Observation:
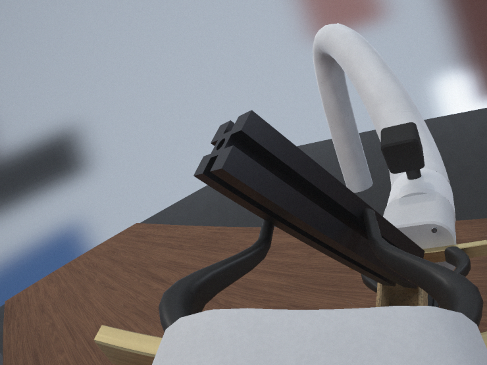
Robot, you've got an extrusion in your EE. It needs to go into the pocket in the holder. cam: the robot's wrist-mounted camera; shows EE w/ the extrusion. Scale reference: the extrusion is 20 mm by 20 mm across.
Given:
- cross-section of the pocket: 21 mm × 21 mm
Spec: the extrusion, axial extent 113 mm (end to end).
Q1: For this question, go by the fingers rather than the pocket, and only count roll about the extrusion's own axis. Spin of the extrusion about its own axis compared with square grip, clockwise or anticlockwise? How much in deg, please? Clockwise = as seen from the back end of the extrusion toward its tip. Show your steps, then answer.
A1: Across its tip, its midline runs from (399, 286) to (408, 250)
Square in the fingers, that would run from (406, 286) to (401, 251)
So it's rolled about 24° clockwise
So: clockwise, 24°

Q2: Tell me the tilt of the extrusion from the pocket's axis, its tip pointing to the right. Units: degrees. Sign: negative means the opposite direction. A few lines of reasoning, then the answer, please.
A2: Tip at (404, 268)
50 mm back along its center line: (347, 231)
If it were straight, that would be at (379, 218)
The difference has a component of 34.1 px to the left
At about 2.51 px/mm, that's 34.1 / 2.51 = 13.6 mm
Its back end leans asin(13.6 / 50) = 16° that way, so its tip points to the right
So: +16

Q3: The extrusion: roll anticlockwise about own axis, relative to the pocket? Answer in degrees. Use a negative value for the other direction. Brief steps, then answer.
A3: Across its tip, its midline runs from (399, 286) to (408, 250)
Matched to the pocket, that would run from (404, 286) to (403, 251)
So it's rolled about 15° clockwise
So: -15

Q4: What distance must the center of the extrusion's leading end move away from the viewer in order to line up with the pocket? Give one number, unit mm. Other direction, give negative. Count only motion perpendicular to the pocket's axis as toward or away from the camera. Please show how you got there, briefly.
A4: Tip at (404, 268), pocket at (399, 299)
Gap along the axis ≈ 15.0 mm
Pushed straight in, it lands at (409, 278)
Its miss has a component of 13.5 px away from the viewer
Scale that way ≈ 1.62 px/mm
Offset = 13.5 / 1.62 = 8.3 mm
So: -8.3

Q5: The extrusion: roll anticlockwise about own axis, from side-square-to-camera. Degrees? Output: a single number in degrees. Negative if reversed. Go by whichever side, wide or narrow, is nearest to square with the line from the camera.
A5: +24

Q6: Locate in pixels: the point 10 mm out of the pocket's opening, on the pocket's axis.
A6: (395, 294)

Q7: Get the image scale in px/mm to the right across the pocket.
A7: 1.8

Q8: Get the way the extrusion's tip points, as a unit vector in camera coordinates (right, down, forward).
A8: [0.66, 0.53, 0.54]

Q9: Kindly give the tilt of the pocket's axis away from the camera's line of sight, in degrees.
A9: 22°

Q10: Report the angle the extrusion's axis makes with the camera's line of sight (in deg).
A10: 33°
